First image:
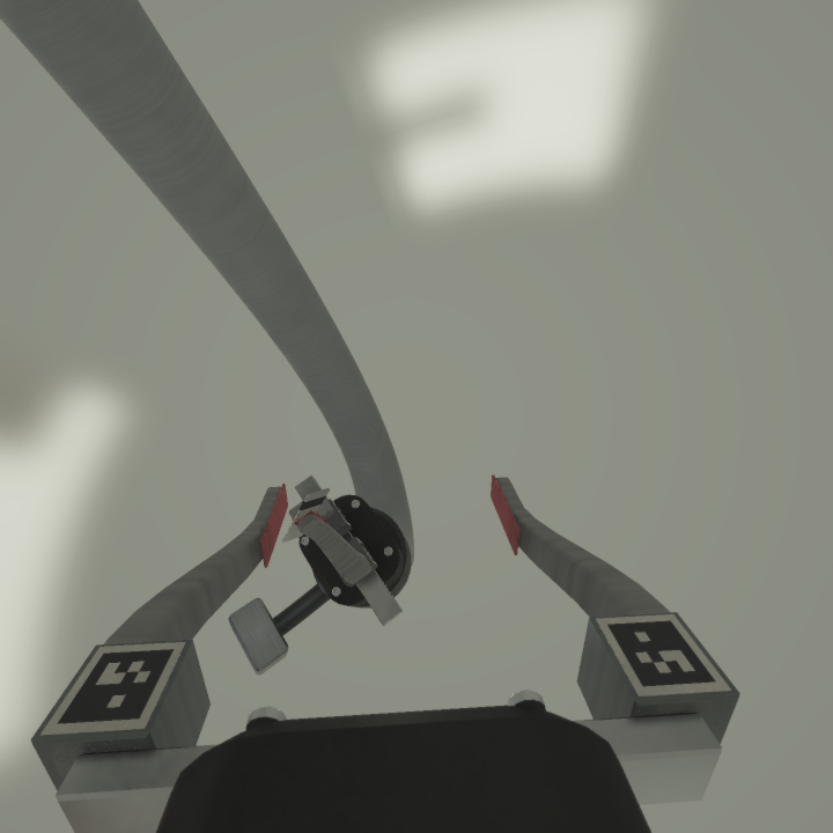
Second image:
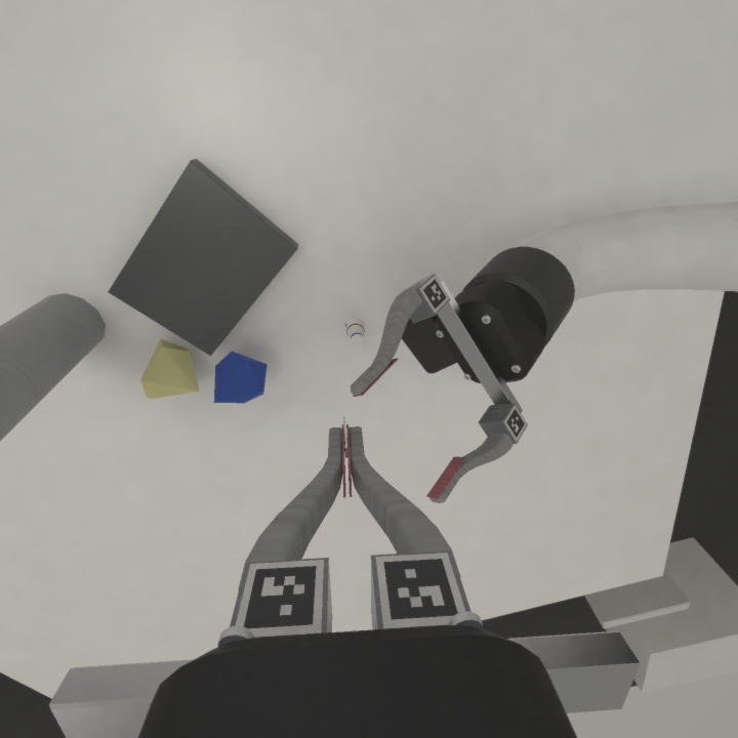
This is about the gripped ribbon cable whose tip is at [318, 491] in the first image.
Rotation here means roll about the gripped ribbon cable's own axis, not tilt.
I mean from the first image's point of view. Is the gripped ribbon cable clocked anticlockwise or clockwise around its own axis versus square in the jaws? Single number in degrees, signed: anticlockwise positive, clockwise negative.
-3
